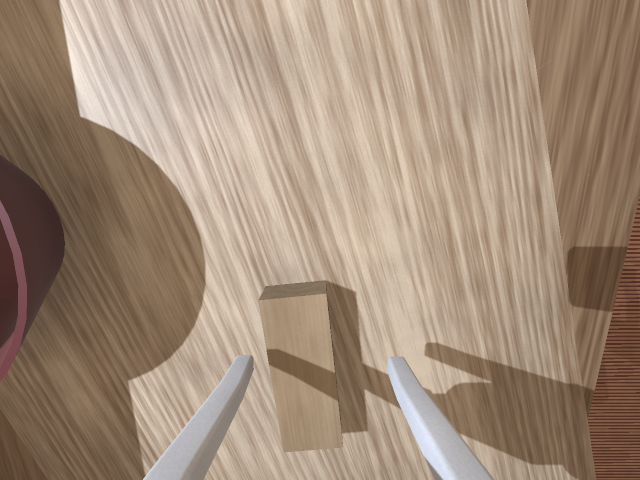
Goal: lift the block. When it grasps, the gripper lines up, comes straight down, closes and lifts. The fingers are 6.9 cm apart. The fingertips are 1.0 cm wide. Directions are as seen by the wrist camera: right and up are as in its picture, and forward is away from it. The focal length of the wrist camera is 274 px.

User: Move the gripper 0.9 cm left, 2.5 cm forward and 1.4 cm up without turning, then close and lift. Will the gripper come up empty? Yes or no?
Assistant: No

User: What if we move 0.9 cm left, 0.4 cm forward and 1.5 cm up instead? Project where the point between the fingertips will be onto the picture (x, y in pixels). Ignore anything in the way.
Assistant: [303, 333]
